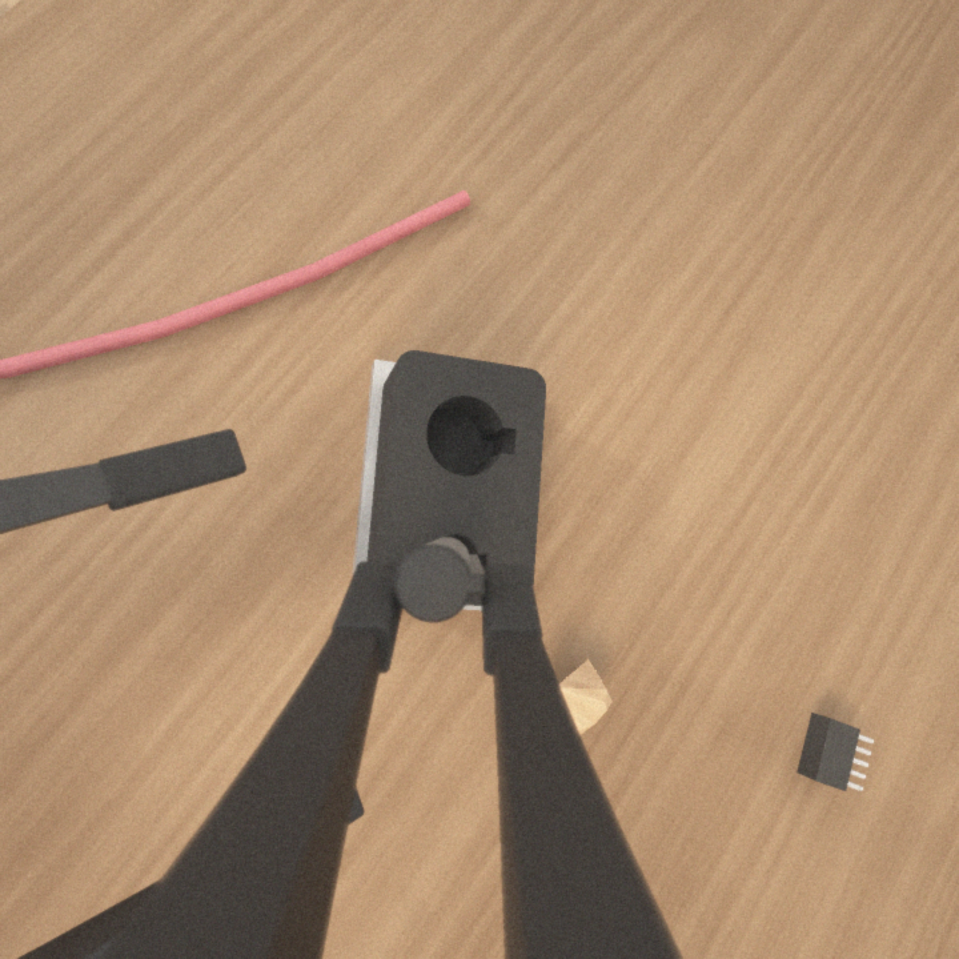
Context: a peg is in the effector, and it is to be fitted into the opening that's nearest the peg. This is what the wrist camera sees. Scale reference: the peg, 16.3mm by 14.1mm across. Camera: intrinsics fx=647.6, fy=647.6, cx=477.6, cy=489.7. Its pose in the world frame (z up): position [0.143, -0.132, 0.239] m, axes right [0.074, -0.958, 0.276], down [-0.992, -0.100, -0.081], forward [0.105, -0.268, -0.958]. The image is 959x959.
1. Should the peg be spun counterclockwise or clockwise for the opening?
Clockwise

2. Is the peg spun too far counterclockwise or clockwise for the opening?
Counterclockwise

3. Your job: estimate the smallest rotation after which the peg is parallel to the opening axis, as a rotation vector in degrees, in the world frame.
[15, 3, 0]

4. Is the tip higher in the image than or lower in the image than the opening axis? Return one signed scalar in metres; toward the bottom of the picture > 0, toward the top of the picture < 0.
0.000

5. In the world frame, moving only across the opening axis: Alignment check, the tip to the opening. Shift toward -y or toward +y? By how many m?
-y, 0.004 m

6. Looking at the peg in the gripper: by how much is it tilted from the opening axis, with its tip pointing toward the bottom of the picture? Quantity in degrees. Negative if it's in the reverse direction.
-2

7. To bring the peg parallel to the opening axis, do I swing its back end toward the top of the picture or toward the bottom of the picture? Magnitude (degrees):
Up, 2 degrees

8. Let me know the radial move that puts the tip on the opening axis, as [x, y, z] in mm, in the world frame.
[-0.1, -4.0, 0.0]

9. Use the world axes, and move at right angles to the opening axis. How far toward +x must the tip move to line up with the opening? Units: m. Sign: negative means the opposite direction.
0.000

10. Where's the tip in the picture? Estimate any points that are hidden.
(447, 559)

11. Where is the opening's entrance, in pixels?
(456, 560)

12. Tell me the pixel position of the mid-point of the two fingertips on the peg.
(443, 583)

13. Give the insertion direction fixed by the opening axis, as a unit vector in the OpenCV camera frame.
[-0.28, 0.08, 0.96]

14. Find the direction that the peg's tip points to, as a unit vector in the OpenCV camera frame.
[-0.02, 0.06, 1.00]

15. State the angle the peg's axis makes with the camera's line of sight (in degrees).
3 degrees

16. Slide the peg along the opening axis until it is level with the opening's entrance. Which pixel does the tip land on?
(444, 559)

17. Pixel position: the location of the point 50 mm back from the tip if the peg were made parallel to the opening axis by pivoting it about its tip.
(495, 564)
